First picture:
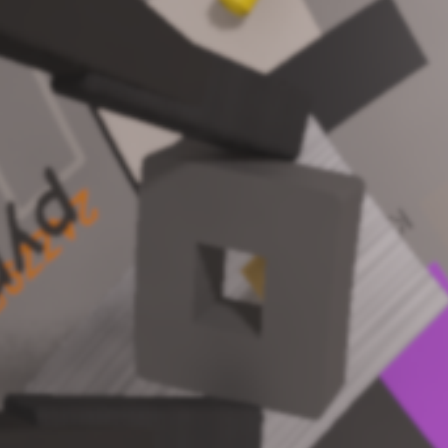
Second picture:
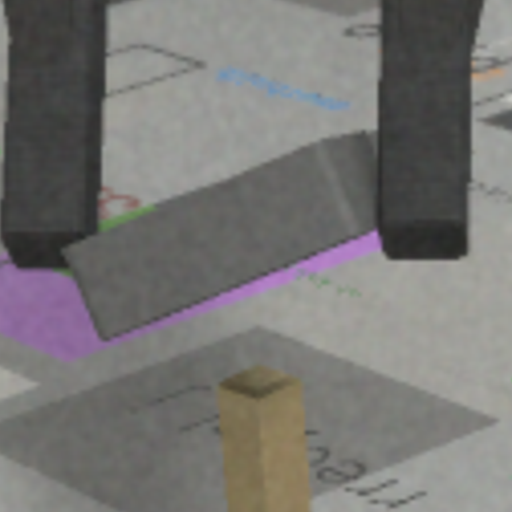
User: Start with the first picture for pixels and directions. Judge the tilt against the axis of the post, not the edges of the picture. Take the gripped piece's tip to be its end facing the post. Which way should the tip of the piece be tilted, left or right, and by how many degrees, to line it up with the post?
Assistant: Left, 20 degrees

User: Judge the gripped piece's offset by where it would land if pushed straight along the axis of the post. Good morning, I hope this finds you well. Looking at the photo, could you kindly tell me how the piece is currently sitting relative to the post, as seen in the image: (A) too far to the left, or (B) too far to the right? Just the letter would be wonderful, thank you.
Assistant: A

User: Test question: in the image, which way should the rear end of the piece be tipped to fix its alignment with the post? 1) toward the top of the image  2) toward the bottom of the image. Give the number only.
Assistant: 1

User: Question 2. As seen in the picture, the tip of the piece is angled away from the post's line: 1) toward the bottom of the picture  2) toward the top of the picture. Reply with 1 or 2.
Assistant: 2
